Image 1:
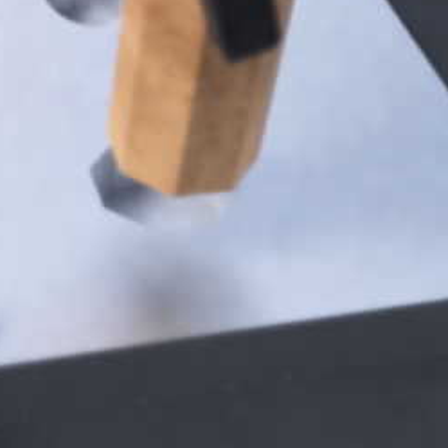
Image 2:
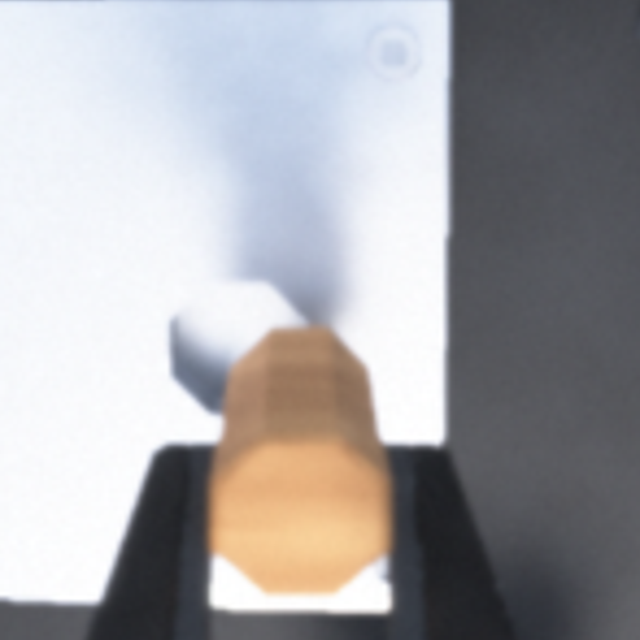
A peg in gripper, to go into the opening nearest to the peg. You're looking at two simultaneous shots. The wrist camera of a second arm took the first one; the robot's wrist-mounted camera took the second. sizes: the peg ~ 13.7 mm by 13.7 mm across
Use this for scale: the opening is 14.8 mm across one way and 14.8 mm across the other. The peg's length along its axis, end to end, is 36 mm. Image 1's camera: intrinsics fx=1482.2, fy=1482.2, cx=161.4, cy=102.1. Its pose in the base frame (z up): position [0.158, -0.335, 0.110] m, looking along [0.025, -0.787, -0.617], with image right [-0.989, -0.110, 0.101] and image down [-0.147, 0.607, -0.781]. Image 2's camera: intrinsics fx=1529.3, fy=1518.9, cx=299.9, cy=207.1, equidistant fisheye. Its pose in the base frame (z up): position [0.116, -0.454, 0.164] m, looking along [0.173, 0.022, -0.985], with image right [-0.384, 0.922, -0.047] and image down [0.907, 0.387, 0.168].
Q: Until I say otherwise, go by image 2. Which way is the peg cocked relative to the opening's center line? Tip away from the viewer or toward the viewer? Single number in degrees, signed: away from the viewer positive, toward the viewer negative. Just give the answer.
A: 1

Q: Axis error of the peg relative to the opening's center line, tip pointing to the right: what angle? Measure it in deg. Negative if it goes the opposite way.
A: -2

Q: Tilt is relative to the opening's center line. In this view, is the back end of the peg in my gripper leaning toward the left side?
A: No
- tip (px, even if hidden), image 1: (181, 149)
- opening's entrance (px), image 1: (164, 179)
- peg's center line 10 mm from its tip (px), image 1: (195, 70)
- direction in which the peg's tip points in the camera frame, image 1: [-0.12, 0.75, 0.65]
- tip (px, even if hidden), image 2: (300, 391)
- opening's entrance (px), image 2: (238, 350)
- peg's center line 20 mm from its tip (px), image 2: (300, 455)
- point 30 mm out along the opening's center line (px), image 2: (208, 439)
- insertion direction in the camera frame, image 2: [0.05, -0.17, 0.98]
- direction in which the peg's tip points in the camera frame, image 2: [0.00, -0.16, 0.99]
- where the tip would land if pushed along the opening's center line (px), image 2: (304, 364)
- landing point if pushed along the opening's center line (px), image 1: (170, 227)

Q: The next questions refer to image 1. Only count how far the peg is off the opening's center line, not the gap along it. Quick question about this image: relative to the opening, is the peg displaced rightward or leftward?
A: It's displaced rightward.
